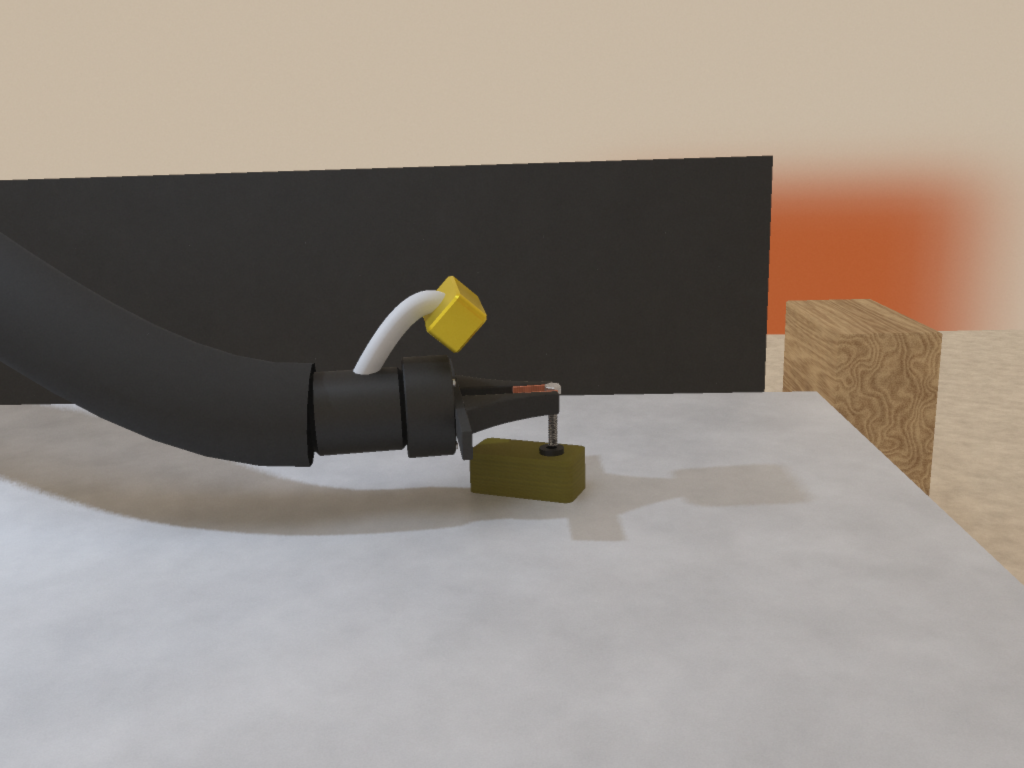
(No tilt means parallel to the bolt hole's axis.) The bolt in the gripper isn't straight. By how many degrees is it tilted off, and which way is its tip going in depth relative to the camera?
6°, tip away from the camera
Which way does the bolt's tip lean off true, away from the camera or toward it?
Away
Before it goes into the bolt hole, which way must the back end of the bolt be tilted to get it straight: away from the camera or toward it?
The back end must be tilted 6° away from the camera.
